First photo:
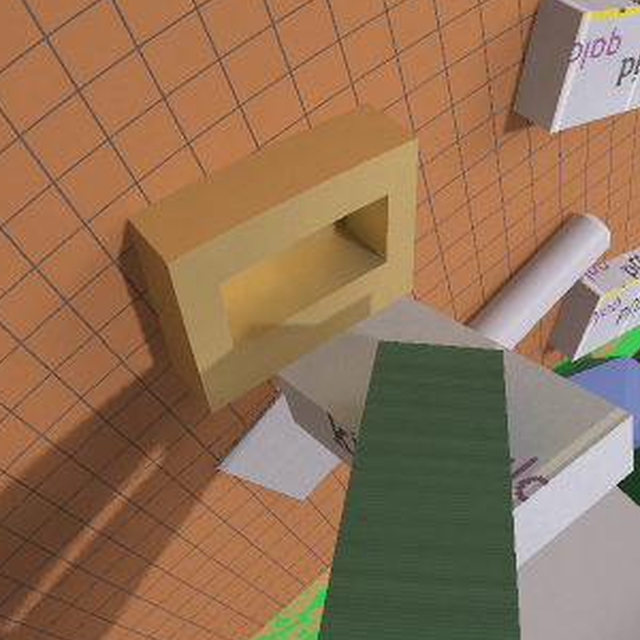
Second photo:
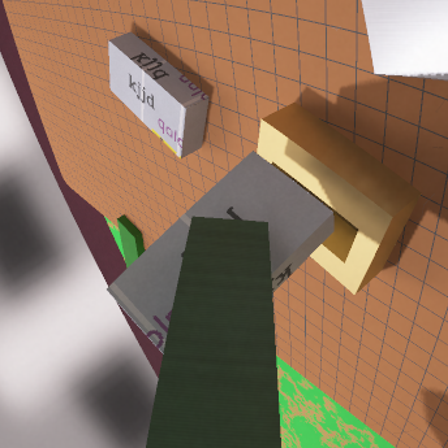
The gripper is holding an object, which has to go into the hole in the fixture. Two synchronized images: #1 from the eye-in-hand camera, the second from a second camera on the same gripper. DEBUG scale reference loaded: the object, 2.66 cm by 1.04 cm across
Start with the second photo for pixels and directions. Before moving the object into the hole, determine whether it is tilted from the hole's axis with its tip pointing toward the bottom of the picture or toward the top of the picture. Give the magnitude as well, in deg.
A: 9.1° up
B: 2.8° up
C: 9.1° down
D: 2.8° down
A
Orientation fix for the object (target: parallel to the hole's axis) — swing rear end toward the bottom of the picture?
no
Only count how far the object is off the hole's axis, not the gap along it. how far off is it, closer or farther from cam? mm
closer, 12.2 mm
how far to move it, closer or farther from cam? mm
farther, 12.2 mm
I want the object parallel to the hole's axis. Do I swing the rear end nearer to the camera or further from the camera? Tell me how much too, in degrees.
nearer, 17.1°
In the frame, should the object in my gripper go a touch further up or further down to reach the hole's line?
down
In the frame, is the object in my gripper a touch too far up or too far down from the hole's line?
up
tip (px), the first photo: [349, 356]
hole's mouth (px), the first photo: [310, 271]
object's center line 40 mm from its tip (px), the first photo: [515, 464]
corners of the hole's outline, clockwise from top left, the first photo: [219, 284], [388, 194], [387, 261], [234, 351]
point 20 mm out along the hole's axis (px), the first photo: [389, 345]
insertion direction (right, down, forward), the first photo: [-0.68, -0.65, 0.35]
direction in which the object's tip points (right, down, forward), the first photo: [-0.66, -0.44, 0.61]
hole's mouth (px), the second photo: [308, 212]
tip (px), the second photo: [293, 190]
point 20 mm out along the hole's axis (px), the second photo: [257, 249]
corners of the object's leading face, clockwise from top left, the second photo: [253, 150], [333, 212], [334, 231], [259, 171]
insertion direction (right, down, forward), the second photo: [0.72, -0.54, 0.42]
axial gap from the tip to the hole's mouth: 8.6 mm
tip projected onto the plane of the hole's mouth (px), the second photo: [316, 175]
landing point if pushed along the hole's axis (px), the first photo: [319, 327]
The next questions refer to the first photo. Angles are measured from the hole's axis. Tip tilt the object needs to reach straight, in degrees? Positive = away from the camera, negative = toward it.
-17.7°
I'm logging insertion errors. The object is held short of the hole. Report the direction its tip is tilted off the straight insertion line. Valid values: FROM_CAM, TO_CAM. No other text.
FROM_CAM
